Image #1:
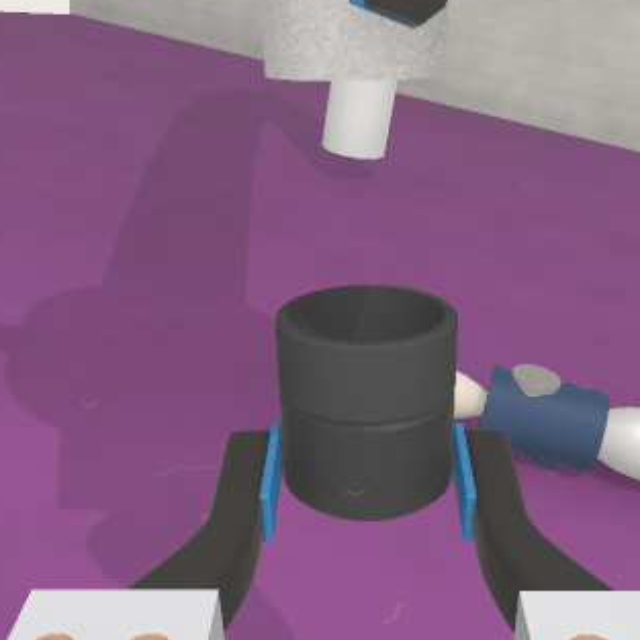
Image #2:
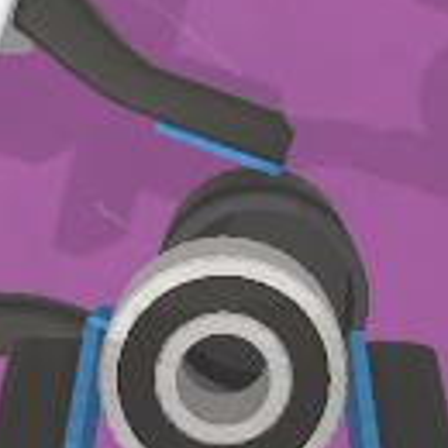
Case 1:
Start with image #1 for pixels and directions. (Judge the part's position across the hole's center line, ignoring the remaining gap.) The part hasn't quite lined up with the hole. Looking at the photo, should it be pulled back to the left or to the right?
It should be pulled back to the right.
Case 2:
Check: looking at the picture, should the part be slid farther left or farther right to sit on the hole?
Farther right
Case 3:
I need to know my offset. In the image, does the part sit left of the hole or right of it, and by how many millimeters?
Left of it, 1.0 mm
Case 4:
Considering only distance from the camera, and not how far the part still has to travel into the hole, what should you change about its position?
Move it farther from the camera
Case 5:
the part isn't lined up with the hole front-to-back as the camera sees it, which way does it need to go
back, away from the camera
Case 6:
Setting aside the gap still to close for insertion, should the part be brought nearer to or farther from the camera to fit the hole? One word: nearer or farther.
farther
